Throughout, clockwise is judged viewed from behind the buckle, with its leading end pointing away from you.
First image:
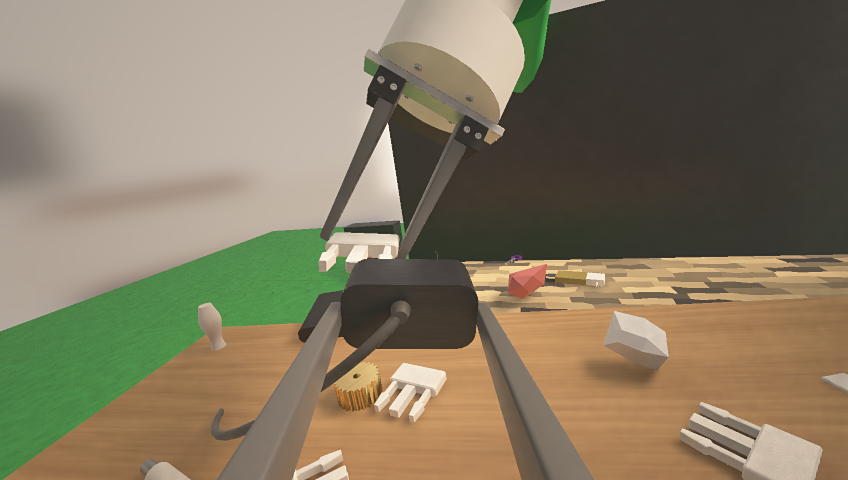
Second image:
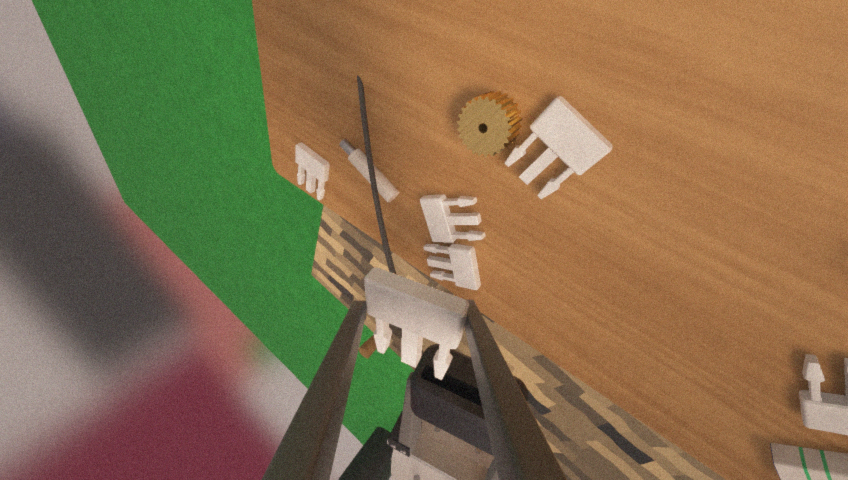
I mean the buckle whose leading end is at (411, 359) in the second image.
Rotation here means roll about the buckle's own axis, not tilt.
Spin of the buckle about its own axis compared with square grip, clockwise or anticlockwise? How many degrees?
Clockwise, 25°

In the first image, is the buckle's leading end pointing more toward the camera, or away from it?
Toward
